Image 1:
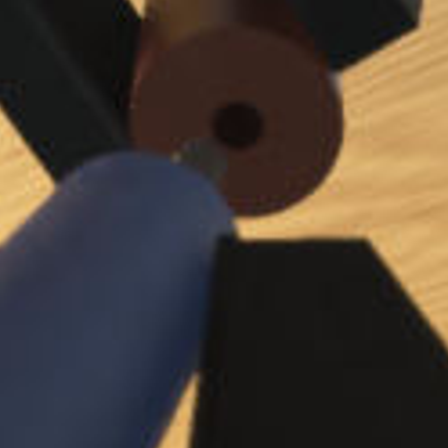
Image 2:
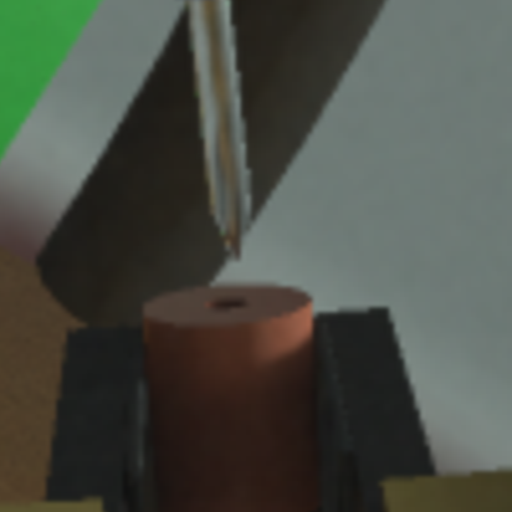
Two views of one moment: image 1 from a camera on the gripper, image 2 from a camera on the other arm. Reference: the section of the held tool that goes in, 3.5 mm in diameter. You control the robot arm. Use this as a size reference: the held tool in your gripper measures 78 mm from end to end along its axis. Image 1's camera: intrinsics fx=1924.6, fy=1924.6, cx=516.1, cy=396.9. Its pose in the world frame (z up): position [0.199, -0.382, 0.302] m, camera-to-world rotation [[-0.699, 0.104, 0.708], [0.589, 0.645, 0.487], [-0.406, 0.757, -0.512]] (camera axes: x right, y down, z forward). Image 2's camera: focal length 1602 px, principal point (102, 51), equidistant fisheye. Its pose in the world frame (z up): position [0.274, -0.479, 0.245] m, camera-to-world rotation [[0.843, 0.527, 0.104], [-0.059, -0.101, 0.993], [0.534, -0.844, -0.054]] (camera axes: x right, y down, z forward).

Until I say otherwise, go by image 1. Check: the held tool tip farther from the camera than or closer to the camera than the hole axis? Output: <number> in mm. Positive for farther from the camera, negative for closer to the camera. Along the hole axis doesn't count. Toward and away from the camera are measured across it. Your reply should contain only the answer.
0

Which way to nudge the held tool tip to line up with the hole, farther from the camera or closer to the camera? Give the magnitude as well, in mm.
0 mm

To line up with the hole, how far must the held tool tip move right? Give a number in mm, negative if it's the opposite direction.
2

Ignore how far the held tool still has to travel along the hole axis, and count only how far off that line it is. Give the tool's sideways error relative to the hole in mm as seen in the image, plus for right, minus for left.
-2 mm

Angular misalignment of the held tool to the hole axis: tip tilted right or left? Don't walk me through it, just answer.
Right

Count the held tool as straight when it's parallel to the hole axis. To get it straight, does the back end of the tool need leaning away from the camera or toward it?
Away from the camera

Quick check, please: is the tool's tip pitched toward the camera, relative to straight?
No
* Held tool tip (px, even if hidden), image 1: (212, 147)
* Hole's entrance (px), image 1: (237, 126)
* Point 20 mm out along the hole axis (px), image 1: (234, 265)
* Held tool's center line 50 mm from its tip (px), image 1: (55, 373)
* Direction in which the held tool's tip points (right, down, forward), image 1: [0.00, -0.33, 0.94]
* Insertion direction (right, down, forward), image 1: [-0.11, -0.56, 0.82]
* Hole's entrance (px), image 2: (226, 303)
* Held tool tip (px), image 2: (236, 259)
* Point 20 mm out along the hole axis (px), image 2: (212, 86)
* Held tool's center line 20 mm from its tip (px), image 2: (214, 52)
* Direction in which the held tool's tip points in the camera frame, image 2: [0.13, 0.93, 0.35]
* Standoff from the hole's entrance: 4 mm
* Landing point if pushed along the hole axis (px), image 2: (239, 306)
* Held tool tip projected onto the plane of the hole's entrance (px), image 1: (213, 119)

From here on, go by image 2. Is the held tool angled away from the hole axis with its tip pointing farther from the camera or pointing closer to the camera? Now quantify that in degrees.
Farther, 16°

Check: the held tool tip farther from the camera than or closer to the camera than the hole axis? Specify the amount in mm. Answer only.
Closer, 1 mm

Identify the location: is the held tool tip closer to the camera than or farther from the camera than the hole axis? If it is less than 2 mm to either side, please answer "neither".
neither
